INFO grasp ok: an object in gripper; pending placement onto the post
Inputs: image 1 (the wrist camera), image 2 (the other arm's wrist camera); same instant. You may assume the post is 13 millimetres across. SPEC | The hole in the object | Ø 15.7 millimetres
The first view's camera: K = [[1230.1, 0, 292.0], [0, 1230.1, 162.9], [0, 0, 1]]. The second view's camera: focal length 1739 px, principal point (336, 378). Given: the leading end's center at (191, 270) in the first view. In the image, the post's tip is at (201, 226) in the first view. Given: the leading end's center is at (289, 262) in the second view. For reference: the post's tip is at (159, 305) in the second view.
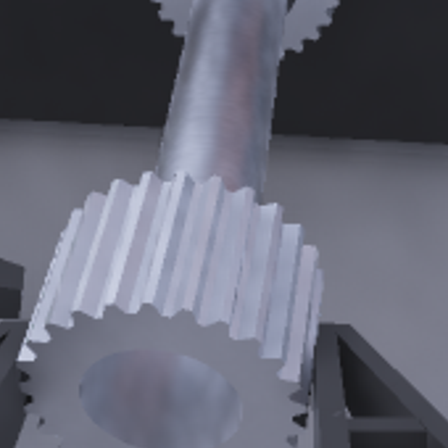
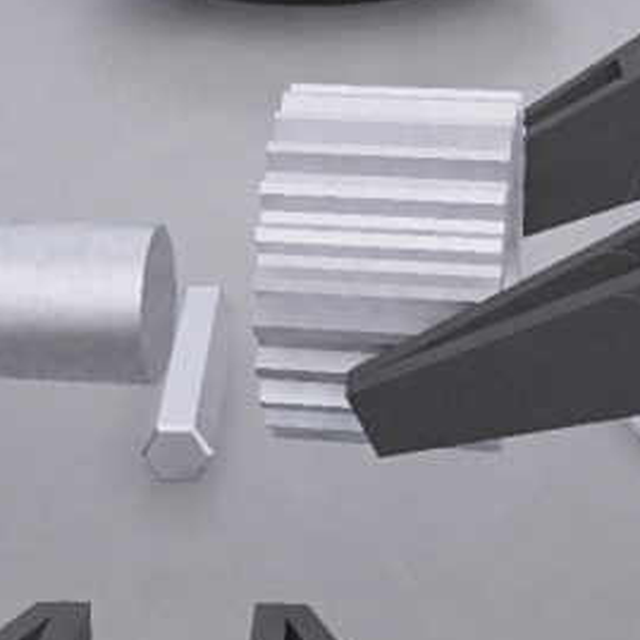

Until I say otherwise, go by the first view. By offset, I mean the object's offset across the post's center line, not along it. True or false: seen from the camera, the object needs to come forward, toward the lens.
False
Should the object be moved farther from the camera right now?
Yes
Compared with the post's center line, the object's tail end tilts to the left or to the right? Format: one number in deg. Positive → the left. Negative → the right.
2
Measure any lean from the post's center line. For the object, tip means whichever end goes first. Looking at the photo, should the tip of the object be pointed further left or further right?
It should be pointed further left.
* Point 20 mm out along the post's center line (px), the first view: (177, 363)
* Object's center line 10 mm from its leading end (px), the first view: (174, 342)
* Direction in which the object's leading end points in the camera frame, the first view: [0.10, -0.65, 0.75]
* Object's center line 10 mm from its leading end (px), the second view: (415, 268)
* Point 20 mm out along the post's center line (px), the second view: (405, 315)
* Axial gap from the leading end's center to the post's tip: 10.7 mm
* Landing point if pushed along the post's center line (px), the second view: (157, 257)
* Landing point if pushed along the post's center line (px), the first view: (203, 200)
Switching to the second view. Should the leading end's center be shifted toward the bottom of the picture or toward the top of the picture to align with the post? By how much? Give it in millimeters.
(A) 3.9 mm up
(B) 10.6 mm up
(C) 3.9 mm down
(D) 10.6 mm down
C
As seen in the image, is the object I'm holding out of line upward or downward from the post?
upward
